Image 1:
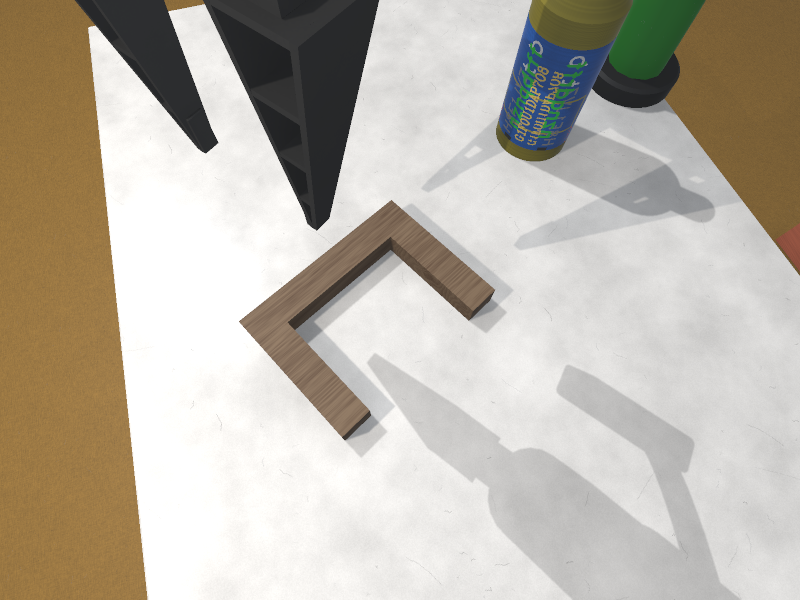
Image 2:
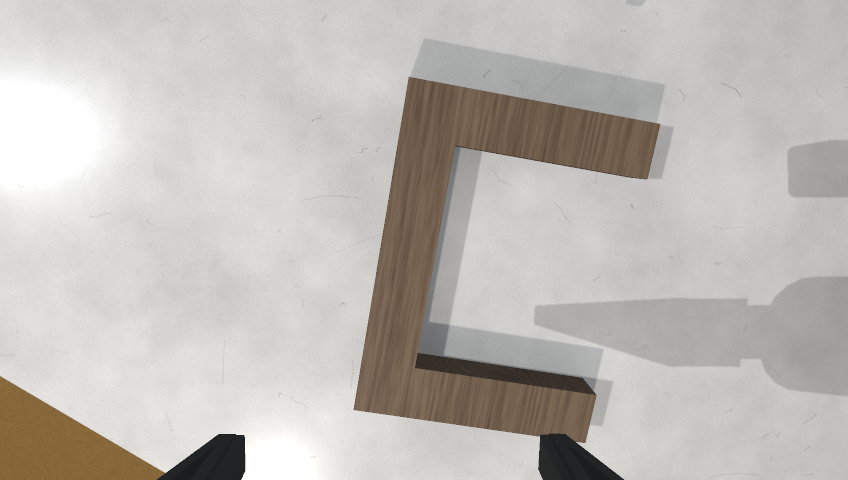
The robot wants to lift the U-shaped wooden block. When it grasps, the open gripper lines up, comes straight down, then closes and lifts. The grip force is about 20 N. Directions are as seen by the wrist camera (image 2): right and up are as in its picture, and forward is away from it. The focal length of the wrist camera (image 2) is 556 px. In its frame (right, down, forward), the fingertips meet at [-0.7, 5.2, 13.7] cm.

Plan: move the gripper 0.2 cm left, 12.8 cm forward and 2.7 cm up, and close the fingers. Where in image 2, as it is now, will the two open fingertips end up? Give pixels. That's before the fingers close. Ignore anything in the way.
[327, 292] and [478, 294]

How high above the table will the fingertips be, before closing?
1.9 cm

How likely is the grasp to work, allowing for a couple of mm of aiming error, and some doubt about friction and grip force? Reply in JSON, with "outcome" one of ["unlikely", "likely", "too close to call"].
{"outcome": "too close to call"}
